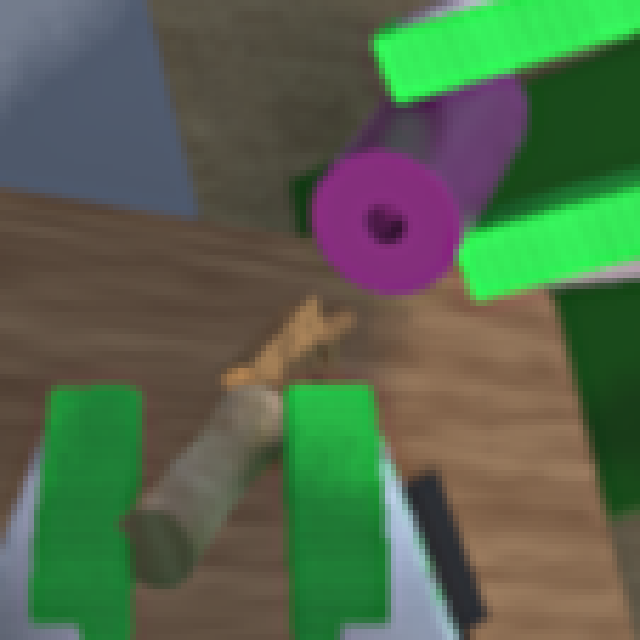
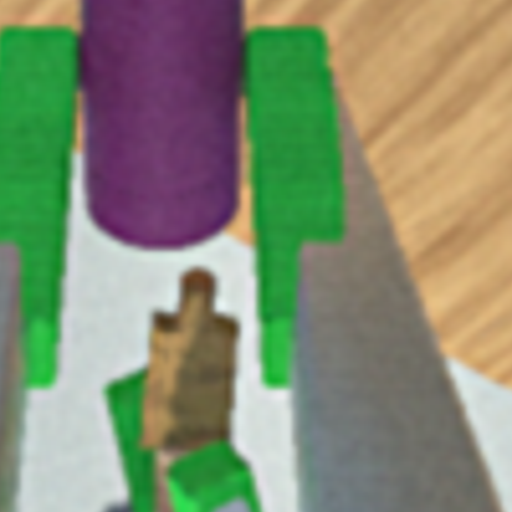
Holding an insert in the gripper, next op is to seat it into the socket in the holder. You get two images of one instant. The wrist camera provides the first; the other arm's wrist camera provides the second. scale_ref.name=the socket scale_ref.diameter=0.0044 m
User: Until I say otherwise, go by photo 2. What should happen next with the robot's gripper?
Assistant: Tilt the insert's rear end 3 deg to the right, pivoting on its tip. Shift the insert 3.9 mm to the left and 3.0 mm nearer to the camera. Then push it straight in.
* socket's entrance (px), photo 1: [384, 225]
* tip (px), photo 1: [336, 320]
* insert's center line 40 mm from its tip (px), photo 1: [188, 505]
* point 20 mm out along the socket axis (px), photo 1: [331, 305]
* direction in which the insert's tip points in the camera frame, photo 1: [0.35, -0.23, 0.91]
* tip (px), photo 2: [198, 279]
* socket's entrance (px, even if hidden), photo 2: [162, 198]
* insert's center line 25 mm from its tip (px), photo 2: [185, 446]
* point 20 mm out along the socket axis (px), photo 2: [162, 344]
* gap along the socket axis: 13.7 mm
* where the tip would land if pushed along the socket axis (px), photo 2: [199, 179]
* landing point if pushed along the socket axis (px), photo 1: [372, 264]

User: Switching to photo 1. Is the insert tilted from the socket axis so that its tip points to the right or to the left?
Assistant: right

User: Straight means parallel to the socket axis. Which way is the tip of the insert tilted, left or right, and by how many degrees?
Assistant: Right, 2 degrees

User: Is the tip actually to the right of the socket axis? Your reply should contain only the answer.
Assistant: no
